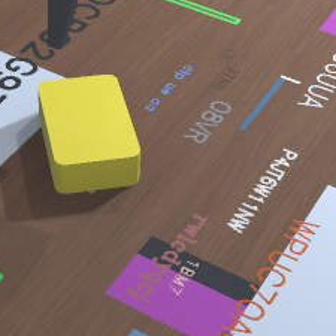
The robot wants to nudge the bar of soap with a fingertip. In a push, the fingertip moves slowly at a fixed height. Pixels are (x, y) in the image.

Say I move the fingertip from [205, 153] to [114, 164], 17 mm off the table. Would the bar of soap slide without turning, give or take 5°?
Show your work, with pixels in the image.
In the image, it goes mostly left.
The center of mass is at [87, 131]. Projected to the push's height, it's at [87, 126].
The push's line passes below the center of mass.
Pushing left, below the center of mass, turns it clockwise.
Answer: No.
